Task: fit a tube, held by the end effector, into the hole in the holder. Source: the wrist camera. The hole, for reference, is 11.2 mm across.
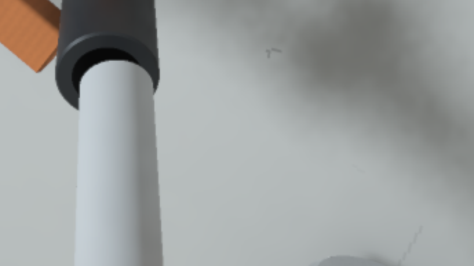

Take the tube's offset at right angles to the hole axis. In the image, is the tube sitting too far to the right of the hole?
Yes
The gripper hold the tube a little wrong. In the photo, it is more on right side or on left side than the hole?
Right side
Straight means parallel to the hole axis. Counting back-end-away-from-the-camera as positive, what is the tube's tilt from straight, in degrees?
7 degrees
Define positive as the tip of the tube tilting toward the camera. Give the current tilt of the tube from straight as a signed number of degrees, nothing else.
7
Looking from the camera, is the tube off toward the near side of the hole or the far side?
Near side
